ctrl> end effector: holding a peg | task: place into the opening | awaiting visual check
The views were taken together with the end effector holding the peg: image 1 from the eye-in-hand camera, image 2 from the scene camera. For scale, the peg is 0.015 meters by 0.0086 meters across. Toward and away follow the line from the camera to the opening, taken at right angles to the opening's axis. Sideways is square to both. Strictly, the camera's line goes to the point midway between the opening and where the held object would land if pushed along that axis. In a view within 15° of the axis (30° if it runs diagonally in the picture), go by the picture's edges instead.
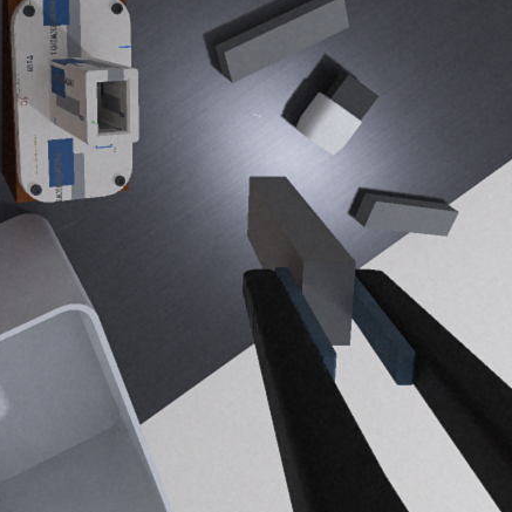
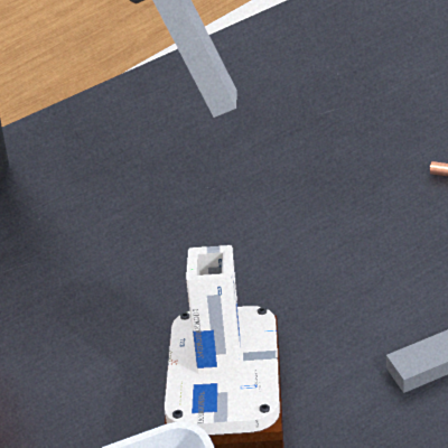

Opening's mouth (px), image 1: (112, 107)
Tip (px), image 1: (266, 206)
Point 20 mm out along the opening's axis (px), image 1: (135, 116)
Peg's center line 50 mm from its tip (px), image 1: (316, 286)
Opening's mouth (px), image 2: (209, 262)
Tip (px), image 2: (225, 103)
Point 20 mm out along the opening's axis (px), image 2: (205, 218)
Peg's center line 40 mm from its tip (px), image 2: (174, 5)
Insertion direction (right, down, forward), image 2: [0.06, 0.88, 0.47]
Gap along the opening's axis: 73.7 mm
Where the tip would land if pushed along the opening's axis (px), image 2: (241, 280)
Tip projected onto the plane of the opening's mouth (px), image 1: (149, 148)
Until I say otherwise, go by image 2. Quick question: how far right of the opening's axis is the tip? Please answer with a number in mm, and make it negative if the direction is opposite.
11.5
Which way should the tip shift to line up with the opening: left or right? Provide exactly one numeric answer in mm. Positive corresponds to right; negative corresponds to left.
-11.5
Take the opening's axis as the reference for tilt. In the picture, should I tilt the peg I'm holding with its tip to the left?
Yes
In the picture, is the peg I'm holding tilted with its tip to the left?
No
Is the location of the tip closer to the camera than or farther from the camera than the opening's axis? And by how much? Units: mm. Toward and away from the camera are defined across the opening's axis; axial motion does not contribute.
Closer, 15.1 mm
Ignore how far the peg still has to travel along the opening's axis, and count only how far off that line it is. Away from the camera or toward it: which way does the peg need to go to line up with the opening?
away
